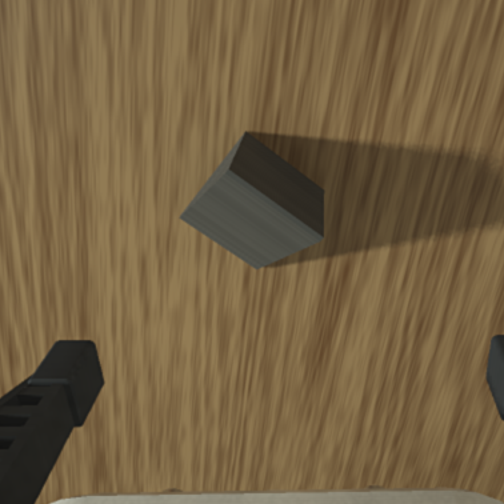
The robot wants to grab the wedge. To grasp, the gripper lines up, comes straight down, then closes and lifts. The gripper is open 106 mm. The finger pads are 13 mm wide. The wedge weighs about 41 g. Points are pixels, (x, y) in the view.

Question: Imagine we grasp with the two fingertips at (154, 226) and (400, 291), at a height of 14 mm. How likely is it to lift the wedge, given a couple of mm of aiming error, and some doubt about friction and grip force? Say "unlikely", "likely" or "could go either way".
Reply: unlikely
